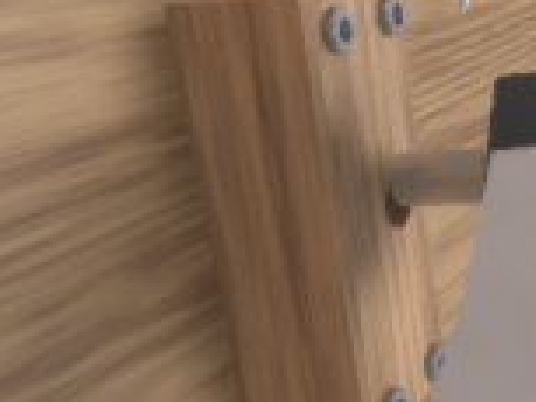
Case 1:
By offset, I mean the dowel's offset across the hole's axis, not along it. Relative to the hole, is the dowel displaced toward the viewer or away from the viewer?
Toward the viewer

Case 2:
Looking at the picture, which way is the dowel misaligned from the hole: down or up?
Up
